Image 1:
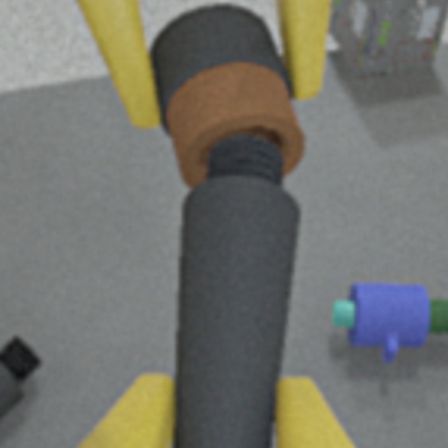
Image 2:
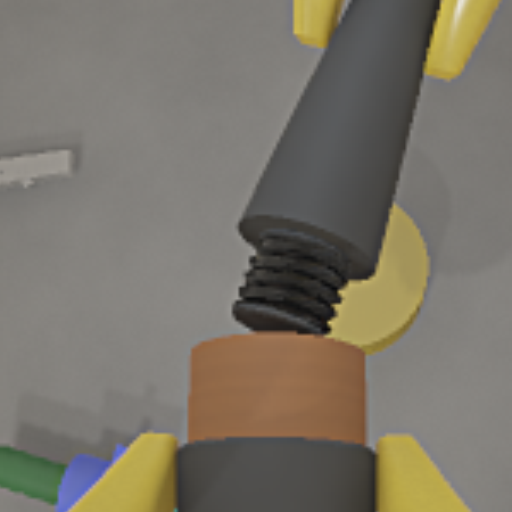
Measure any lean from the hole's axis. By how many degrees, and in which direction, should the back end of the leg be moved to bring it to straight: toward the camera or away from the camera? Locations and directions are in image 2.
2.5°, away from the camera
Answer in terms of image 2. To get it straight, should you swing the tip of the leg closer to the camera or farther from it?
closer
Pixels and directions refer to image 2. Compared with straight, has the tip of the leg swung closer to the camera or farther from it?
farther
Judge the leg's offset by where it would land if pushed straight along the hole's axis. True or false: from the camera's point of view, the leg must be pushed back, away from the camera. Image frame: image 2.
True
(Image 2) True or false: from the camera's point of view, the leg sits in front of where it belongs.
True
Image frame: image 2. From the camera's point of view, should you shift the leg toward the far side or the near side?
The far side
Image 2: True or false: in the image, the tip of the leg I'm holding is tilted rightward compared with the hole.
False
